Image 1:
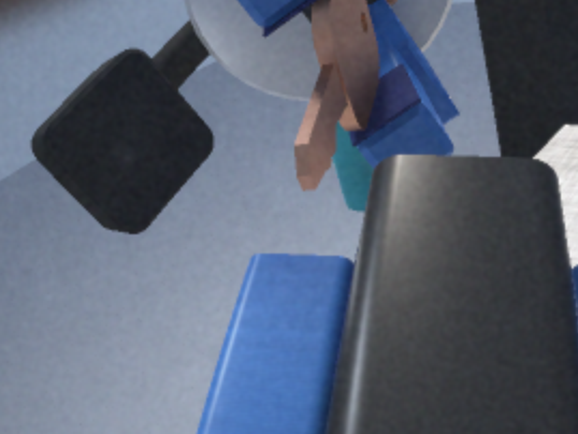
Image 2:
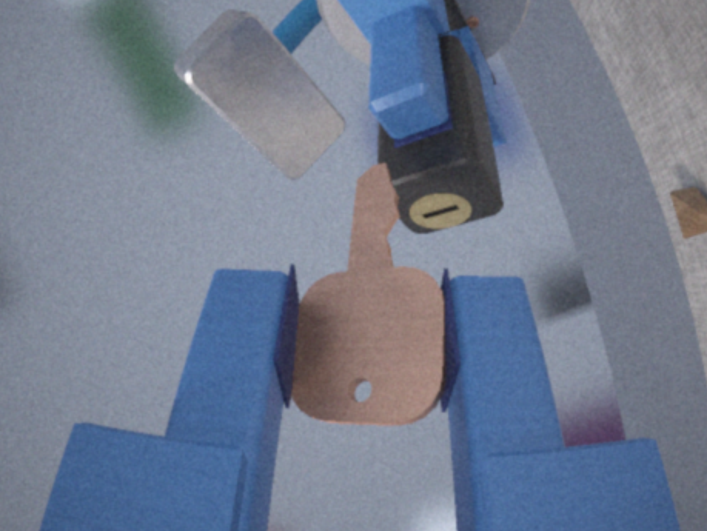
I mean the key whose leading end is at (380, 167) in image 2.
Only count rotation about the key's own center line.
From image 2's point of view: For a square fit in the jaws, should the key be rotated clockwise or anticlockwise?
clockwise
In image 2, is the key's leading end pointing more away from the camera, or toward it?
away
